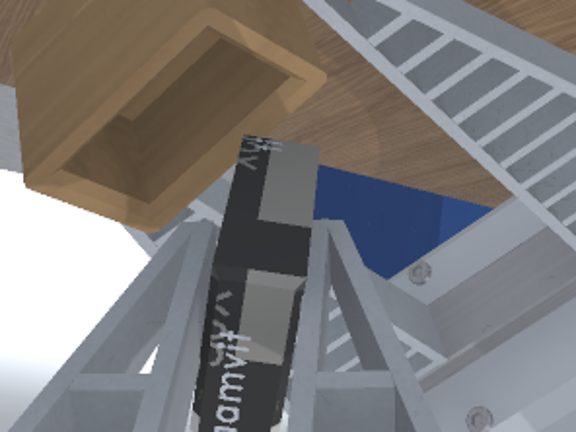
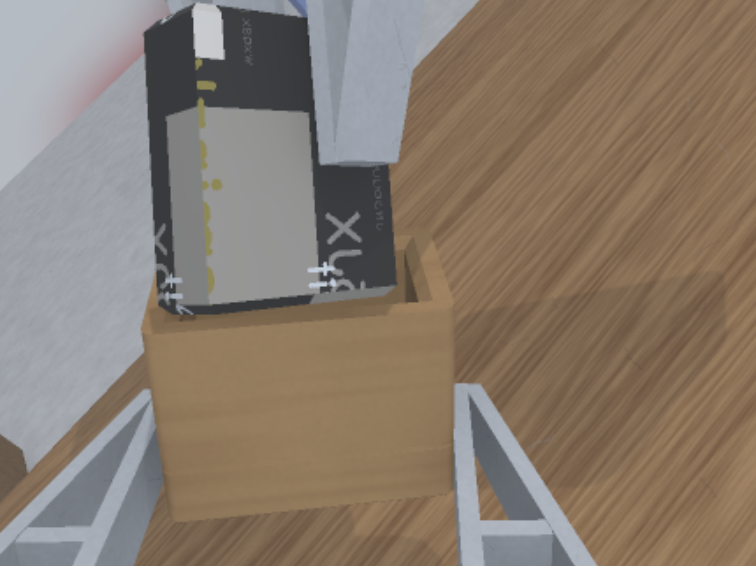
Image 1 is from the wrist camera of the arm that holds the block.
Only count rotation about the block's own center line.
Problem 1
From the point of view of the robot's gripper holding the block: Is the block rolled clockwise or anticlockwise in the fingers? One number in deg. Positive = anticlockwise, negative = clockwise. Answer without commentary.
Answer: -11

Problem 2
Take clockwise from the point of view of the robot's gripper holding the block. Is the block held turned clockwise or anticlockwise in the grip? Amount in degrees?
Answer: clockwise, 11°

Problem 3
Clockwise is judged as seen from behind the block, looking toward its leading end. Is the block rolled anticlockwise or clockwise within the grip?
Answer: clockwise
